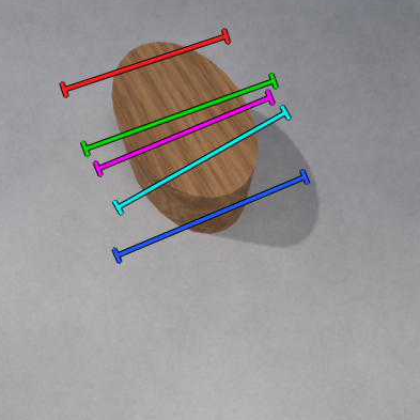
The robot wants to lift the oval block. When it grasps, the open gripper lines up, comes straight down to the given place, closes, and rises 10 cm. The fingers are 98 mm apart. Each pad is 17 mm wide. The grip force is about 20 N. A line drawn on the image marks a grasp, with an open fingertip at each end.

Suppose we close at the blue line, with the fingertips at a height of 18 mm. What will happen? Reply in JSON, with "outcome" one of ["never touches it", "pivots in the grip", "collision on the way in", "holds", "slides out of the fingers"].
{"outcome": "slides out of the fingers"}
